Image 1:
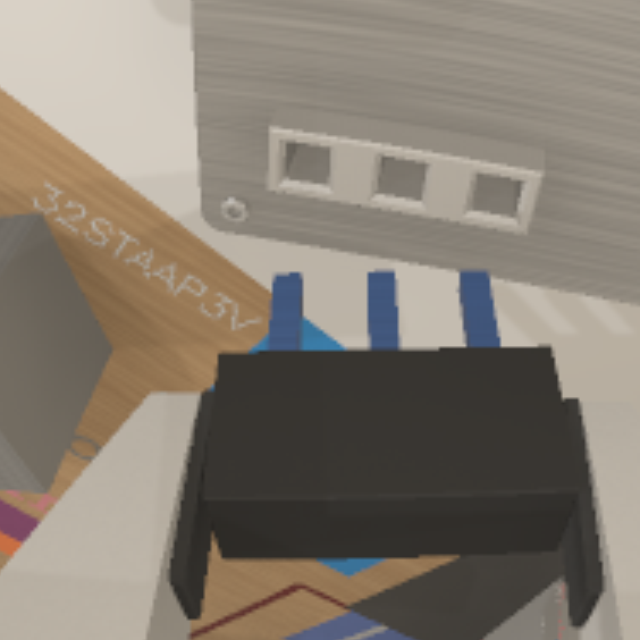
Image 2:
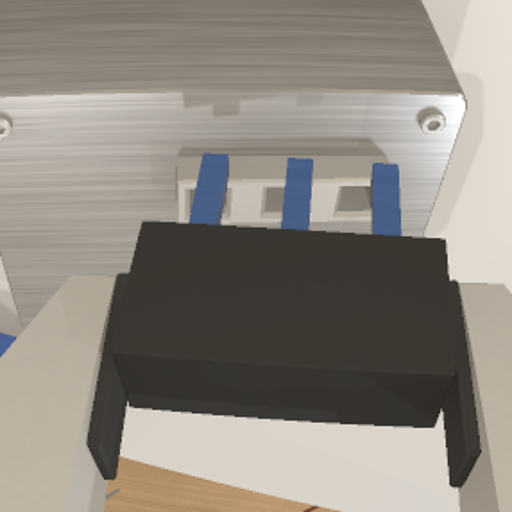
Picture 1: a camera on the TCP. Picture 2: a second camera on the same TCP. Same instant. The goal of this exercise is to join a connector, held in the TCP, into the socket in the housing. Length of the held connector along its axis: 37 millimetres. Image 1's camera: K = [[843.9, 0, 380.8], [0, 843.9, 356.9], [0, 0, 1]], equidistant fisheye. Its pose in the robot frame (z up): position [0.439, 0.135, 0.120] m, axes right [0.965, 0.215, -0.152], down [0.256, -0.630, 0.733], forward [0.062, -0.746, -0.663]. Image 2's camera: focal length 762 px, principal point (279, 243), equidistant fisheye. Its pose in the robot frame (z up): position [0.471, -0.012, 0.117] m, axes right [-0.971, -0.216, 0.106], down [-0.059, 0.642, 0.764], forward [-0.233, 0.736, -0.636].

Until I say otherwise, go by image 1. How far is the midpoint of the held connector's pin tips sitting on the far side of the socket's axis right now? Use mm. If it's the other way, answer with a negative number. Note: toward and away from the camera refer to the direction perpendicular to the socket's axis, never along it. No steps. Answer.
12.6

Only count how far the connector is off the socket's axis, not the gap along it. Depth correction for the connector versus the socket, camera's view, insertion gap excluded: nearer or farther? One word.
nearer

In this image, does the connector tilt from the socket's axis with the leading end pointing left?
yes

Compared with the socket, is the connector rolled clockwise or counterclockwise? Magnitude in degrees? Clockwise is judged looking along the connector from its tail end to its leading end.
counterclockwise, 5 degrees

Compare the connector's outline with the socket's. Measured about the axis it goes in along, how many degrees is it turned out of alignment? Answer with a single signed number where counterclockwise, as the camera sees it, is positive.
+5 degrees
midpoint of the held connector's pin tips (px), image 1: (381, 281)
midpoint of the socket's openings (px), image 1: (400, 182)
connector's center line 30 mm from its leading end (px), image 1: (389, 476)
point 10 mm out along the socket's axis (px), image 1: (389, 232)
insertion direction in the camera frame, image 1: [0.15, -0.73, 0.66]
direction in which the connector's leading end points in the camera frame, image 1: [-0.03, -0.75, 0.66]
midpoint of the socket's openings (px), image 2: (284, 203)
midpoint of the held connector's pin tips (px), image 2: (300, 167)
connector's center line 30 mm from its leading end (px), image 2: (285, 345)
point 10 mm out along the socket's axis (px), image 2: (291, 251)
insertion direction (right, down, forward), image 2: [-0.11, -0.76, 0.64]
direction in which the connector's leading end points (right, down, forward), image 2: [0.08, -0.76, 0.65]
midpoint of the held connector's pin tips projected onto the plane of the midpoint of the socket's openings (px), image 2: (296, 144)
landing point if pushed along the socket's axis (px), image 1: (386, 257)
